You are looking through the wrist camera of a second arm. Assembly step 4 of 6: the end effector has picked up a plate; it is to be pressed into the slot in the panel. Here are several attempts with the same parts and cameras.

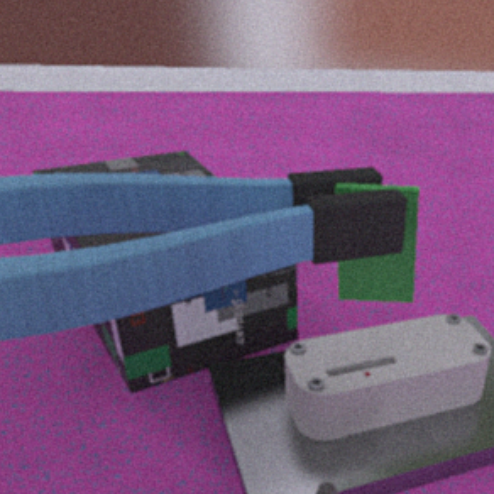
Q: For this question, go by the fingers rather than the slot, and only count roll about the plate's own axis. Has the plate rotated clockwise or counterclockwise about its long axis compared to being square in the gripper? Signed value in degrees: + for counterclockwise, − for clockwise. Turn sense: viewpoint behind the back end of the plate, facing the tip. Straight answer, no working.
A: -25

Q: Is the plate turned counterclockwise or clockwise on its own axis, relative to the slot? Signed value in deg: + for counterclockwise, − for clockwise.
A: -25

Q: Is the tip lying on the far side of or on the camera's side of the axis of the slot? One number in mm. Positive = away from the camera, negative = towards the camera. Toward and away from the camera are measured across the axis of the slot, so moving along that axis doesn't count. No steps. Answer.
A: +1

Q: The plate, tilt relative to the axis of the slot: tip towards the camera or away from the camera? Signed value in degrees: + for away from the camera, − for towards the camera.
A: +1

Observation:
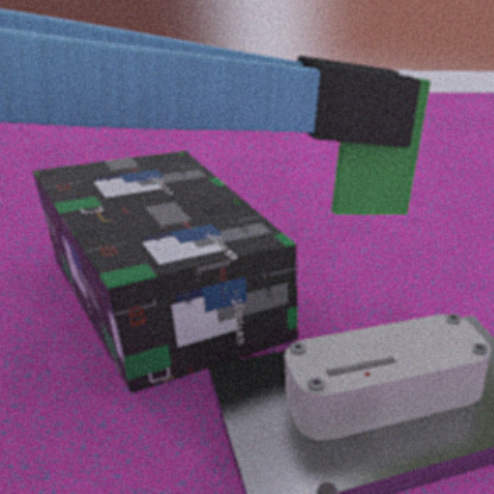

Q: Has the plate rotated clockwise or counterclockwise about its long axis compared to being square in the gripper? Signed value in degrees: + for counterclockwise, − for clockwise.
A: +6

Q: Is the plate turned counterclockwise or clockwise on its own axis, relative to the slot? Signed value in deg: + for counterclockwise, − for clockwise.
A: +6

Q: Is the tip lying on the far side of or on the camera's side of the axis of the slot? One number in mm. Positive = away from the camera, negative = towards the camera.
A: 0

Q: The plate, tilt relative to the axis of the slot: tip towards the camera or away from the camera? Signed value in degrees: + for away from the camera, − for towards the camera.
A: -8

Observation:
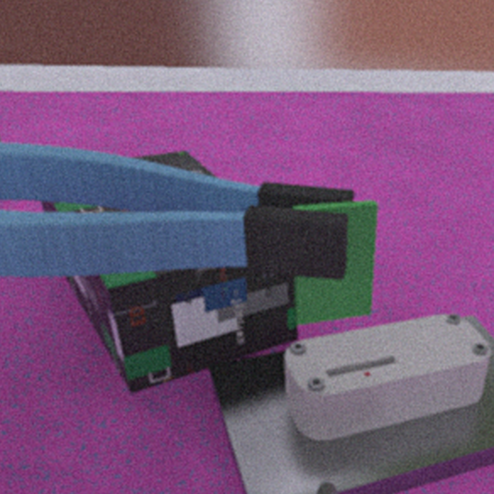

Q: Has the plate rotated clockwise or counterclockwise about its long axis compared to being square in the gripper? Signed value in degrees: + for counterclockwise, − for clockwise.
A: +23

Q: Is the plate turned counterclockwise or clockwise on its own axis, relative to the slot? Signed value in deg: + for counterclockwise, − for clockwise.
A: -3

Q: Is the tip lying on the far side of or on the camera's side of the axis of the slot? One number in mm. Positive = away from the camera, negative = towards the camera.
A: -4

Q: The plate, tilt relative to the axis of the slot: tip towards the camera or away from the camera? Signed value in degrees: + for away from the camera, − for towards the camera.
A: 0

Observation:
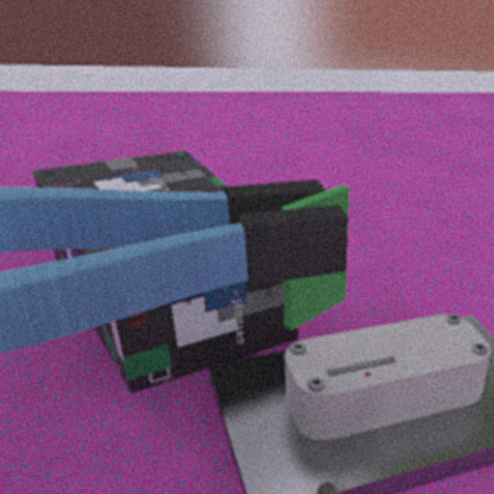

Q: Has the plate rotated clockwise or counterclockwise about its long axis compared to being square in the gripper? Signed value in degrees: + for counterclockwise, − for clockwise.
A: +28

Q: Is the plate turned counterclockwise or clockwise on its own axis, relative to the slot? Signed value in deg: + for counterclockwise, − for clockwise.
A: +28

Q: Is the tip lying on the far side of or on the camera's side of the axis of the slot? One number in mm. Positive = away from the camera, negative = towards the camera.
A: -6

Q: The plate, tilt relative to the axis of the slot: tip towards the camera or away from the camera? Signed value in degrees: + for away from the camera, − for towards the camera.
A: 0

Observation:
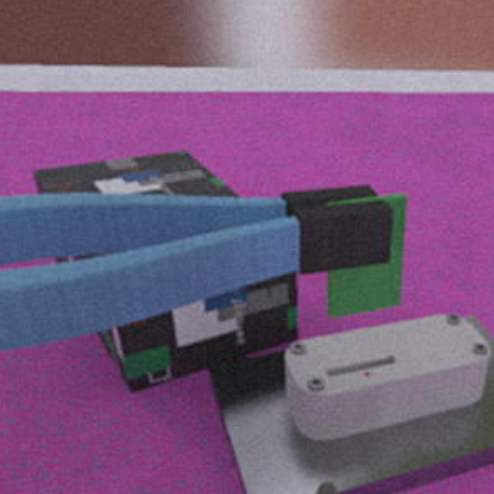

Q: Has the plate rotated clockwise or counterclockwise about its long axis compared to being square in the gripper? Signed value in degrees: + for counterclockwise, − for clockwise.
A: 0

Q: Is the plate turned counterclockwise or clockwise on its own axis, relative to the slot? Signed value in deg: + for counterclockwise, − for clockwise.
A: 0

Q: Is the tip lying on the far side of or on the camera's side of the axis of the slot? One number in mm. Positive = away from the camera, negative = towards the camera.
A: 0

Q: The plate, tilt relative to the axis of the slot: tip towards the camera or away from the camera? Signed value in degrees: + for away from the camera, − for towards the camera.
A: +2

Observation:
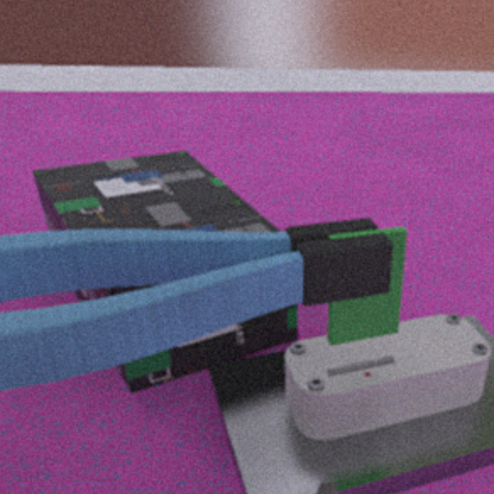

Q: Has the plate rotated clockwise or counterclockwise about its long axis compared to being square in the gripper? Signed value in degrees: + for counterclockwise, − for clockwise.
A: 0

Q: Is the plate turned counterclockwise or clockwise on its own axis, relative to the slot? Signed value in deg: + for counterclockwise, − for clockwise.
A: 0

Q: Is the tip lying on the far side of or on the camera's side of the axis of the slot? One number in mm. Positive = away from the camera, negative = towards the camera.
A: 0

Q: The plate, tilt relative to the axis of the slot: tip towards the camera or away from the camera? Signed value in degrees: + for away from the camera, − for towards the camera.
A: 0
